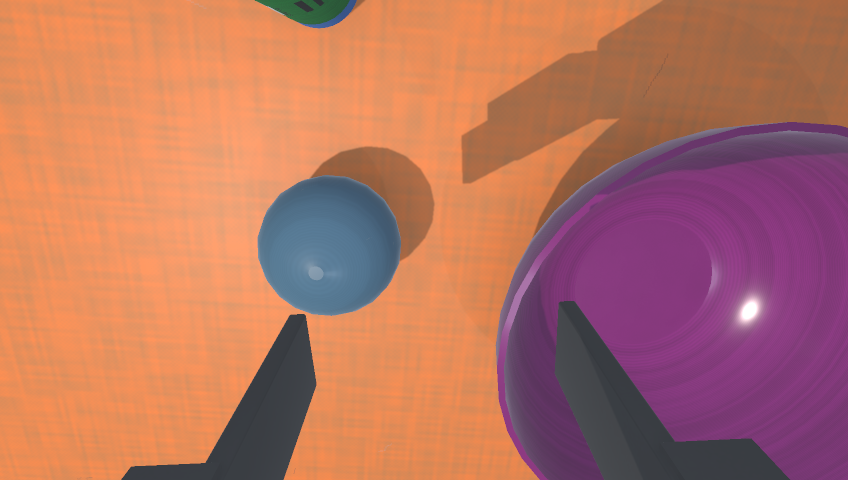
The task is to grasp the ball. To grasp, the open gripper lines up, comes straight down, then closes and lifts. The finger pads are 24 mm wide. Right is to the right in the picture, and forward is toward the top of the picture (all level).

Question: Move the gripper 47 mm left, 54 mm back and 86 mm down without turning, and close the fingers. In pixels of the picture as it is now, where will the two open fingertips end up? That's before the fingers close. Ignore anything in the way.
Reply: [266, 346] and [402, 339]

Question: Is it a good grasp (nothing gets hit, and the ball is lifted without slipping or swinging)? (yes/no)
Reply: no

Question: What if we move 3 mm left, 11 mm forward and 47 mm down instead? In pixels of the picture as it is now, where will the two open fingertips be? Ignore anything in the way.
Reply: [331, 253] and [514, 244]

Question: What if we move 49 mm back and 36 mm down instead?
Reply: [343, 405] and [517, 397]
